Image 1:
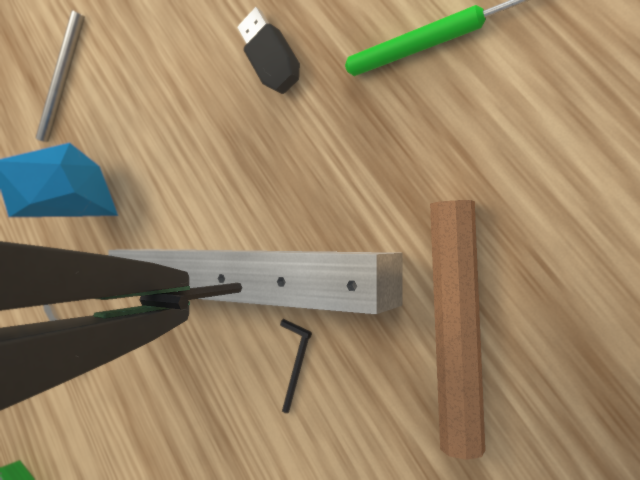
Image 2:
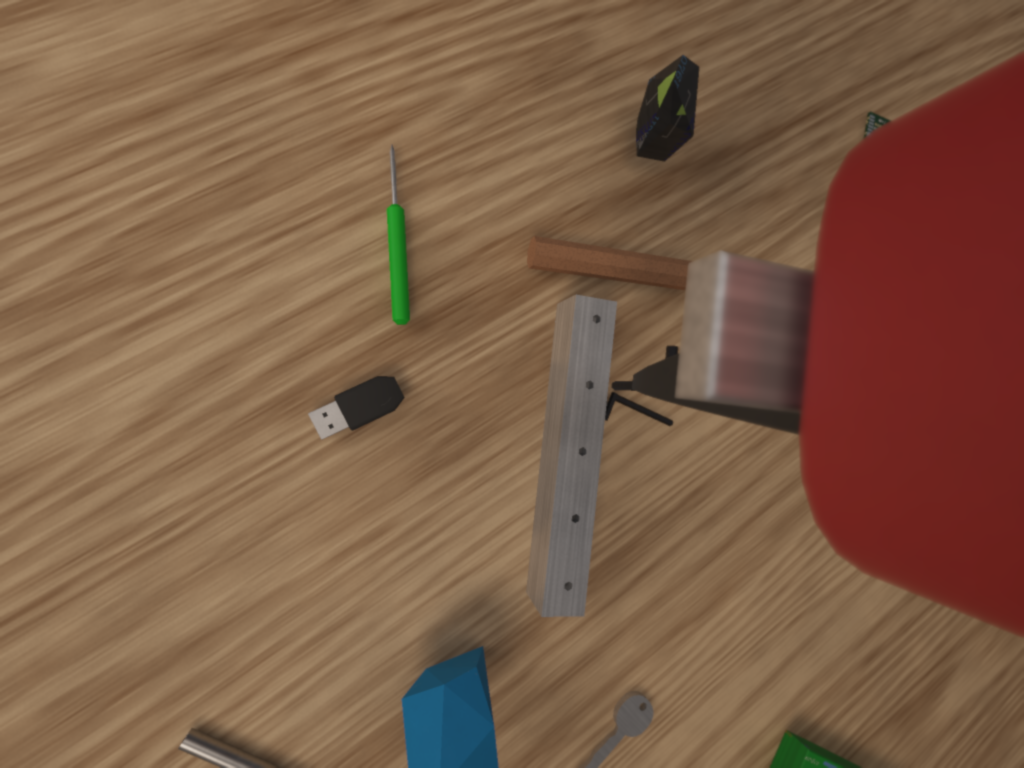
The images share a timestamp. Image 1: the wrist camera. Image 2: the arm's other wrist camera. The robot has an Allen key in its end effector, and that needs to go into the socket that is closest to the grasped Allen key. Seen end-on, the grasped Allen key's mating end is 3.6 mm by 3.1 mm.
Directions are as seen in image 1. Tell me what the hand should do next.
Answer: It's lined up and straight, so slide it straight in.
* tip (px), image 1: x=238, y=287
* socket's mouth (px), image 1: x=281, y=281
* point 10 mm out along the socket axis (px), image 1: x=264, y=284
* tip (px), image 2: x=614, y=385
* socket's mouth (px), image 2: x=589, y=385
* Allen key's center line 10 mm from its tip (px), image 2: x=627, y=385
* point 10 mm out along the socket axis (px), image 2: x=599, y=385
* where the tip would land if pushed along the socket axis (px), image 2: x=589, y=385
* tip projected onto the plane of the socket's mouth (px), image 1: x=280, y=281
